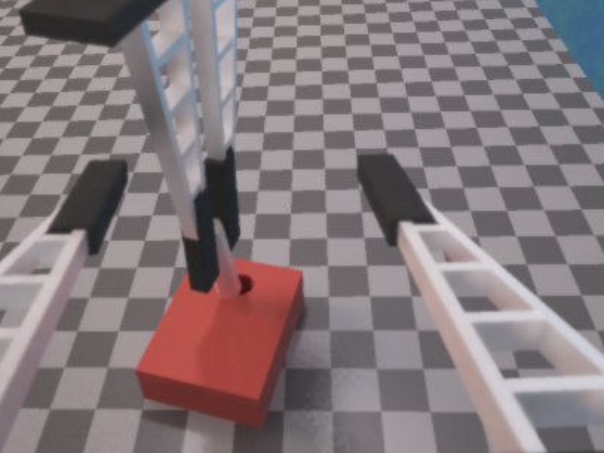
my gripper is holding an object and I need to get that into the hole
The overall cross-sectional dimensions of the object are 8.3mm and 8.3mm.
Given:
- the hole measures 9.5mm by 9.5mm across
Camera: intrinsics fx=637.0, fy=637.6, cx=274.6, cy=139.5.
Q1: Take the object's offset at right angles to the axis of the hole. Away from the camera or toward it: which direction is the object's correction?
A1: Away from the camera.
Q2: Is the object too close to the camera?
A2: Yes.
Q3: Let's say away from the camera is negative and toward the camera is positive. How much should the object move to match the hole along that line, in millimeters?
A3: -6 mm
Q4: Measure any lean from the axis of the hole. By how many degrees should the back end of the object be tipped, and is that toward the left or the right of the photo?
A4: 6°, toward the right.
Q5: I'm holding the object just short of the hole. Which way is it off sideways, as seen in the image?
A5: Left.
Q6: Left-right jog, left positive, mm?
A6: -5 mm
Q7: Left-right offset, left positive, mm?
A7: 5 mm
